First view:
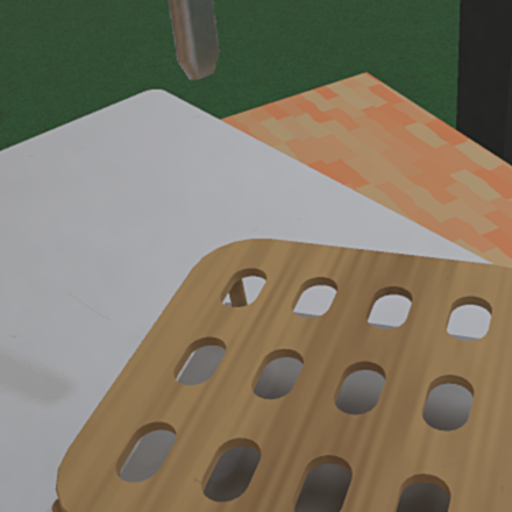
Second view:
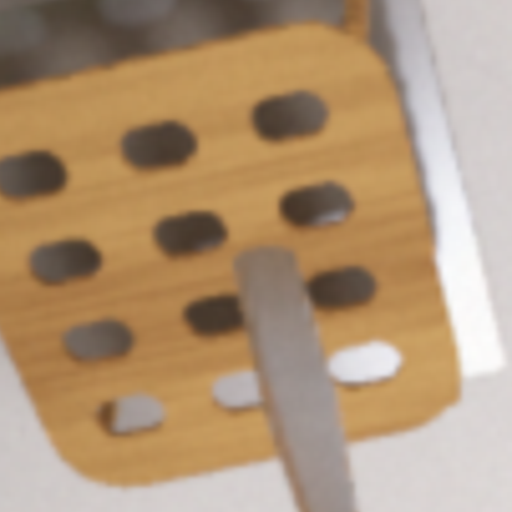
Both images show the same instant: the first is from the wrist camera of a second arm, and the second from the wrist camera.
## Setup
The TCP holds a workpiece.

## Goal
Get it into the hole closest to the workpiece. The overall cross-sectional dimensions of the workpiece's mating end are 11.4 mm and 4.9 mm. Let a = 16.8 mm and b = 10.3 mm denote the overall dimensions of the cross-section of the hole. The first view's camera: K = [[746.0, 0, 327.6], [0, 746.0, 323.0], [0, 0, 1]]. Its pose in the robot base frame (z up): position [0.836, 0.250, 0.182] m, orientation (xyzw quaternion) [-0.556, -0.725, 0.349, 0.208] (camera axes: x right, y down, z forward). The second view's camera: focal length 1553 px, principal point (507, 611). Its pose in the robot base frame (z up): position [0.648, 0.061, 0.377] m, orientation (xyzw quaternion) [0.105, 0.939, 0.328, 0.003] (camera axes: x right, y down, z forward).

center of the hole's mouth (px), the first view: (243, 287)
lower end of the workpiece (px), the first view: (201, 75)
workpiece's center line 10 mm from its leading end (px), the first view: (194, 26)
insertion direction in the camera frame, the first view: [0.09, 0.74, 0.67]
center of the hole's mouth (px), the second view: (289, 118)
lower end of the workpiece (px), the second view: (262, 254)
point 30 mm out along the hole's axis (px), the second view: (281, 173)
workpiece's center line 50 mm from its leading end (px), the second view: (293, 377)
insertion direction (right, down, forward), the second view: [-0.06, -0.62, 0.79]
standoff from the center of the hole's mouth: 61.1 mm
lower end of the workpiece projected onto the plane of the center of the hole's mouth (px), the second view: (280, 129)
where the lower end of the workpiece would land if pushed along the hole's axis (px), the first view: (246, 293)
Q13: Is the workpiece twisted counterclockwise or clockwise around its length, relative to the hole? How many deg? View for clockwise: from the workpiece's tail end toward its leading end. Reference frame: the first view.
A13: clockwise, 11 degrees
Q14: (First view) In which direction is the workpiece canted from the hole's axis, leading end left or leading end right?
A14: left
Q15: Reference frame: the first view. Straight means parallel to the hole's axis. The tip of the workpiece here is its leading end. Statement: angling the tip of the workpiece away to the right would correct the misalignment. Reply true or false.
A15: true
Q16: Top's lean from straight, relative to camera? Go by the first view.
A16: 9° away from the camera.
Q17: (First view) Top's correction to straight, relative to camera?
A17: 9° toward the camera.
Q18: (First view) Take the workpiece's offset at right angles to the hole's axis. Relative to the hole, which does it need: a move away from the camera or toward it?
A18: away
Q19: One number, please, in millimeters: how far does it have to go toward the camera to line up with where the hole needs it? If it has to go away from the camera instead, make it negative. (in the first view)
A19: -3.1 mm
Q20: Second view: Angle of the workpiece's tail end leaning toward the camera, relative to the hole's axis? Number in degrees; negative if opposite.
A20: 5
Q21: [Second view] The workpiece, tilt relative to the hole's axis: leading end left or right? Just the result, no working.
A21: left
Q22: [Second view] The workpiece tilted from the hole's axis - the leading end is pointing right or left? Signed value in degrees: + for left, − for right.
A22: 8
